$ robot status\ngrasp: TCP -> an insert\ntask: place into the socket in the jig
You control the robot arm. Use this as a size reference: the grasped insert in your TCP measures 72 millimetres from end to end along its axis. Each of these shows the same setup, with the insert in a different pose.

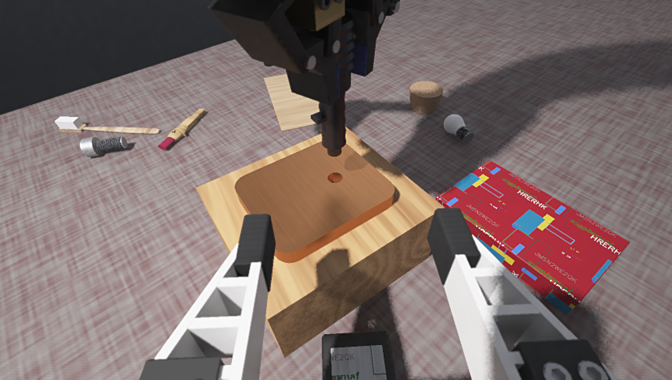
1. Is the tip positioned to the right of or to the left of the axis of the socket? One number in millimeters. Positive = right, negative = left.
0

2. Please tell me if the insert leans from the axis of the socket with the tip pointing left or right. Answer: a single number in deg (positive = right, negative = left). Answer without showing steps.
0
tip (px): [334, 152]
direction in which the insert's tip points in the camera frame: [0.03, 0.69, 0.72]

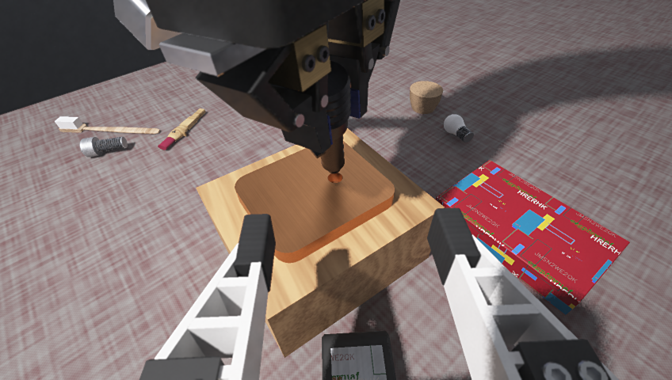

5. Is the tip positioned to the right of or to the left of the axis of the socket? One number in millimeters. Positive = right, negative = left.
-1

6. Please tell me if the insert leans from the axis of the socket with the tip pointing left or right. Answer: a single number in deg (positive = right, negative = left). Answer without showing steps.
+2
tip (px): [333, 168]
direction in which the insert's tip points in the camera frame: [0.06, 0.45, 0.89]

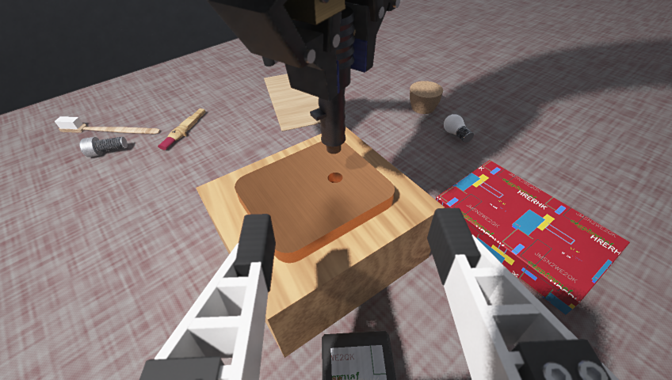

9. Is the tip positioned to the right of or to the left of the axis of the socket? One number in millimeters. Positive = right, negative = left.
0

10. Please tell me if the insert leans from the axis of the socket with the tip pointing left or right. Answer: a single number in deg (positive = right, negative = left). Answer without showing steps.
0
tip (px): [333, 149]
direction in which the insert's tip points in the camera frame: [0.03, 0.69, 0.72]

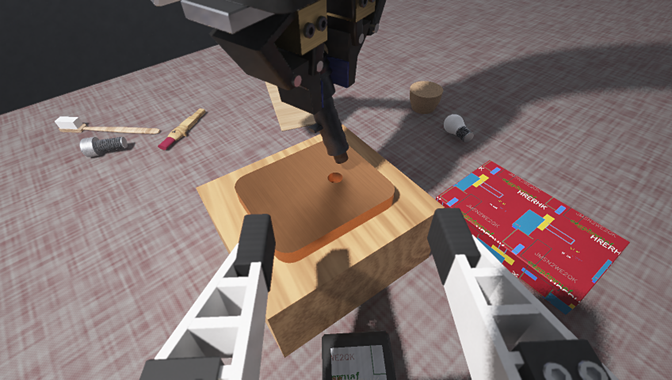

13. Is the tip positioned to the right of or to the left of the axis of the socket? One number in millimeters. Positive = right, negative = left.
+4

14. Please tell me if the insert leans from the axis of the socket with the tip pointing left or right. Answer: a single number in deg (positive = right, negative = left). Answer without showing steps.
+16
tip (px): [341, 160]
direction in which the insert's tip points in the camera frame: [0.31, 0.77, 0.55]

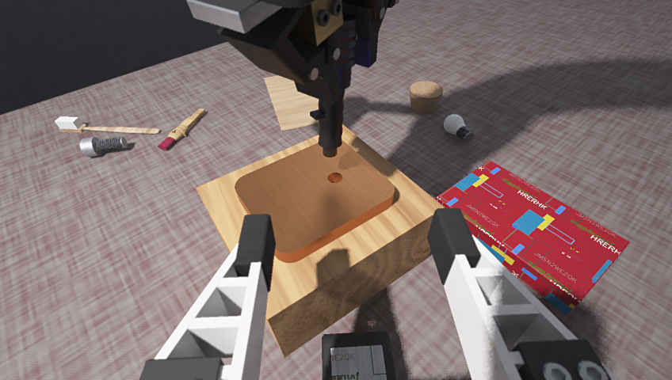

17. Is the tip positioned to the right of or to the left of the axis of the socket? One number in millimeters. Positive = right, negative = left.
-3

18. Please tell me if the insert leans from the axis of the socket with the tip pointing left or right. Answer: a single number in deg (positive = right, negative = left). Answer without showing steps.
-4
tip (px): [329, 153]
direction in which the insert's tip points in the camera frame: [-0.04, 0.78, 0.62]
